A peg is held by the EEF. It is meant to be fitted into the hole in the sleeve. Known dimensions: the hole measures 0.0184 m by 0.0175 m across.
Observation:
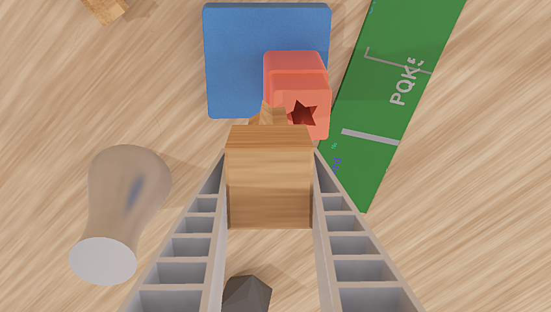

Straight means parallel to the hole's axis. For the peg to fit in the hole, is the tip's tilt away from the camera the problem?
Yes
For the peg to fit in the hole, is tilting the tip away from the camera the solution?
No
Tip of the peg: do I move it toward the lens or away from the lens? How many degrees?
Toward the lens, 16°
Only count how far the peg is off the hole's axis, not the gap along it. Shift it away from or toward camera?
Away
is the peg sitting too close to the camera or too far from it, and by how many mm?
too close to the camera, 9.5 mm
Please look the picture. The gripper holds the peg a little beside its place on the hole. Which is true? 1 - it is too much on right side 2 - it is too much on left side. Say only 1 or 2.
2
